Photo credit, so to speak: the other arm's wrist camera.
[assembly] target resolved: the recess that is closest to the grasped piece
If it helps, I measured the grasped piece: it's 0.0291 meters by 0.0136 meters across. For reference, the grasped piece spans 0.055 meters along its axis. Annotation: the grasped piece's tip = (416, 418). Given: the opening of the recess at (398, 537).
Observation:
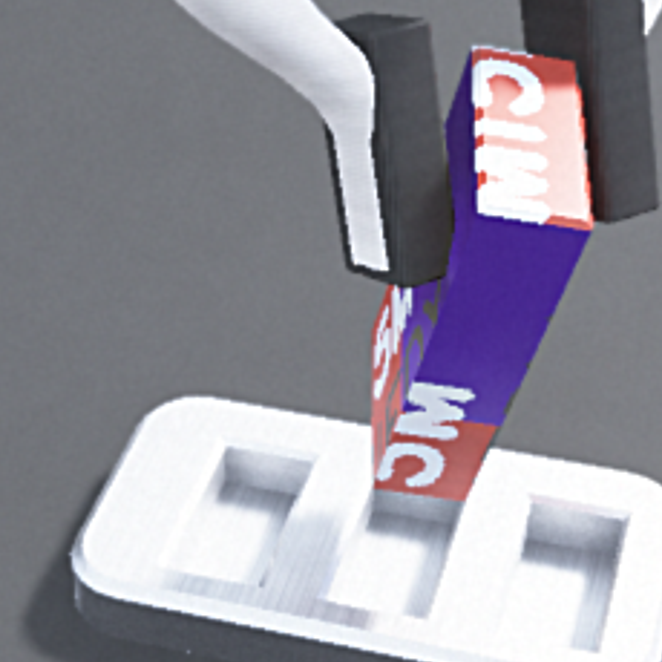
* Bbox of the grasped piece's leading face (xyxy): [376, 340, 459, 500]
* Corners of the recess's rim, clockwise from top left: (375, 467), (465, 484), (422, 614), (325, 594)
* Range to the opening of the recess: 27.8 cm
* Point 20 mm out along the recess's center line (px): (405, 431)
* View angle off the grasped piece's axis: 42°
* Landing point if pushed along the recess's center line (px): (409, 511)

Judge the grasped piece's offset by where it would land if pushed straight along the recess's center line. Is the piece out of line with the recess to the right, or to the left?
right

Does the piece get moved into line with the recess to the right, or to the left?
left

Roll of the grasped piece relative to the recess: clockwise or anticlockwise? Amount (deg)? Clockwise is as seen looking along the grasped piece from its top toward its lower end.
15° anticlockwise

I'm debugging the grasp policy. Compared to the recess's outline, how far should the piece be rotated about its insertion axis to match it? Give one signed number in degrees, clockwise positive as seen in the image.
15°

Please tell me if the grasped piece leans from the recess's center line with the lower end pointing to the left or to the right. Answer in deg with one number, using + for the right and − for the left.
-12

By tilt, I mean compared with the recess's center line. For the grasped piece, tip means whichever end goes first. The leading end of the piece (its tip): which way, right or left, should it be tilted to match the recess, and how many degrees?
Right, 12°

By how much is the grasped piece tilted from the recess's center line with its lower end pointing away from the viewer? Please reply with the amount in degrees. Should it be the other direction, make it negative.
11

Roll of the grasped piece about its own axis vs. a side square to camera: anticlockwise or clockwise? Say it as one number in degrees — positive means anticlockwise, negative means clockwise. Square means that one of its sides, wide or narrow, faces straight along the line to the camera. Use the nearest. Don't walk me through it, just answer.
17

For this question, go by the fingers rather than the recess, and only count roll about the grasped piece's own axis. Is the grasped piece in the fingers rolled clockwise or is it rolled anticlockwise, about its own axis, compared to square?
Clockwise

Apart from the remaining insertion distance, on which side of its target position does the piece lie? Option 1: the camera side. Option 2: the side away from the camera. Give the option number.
2

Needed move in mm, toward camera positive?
6.2 mm
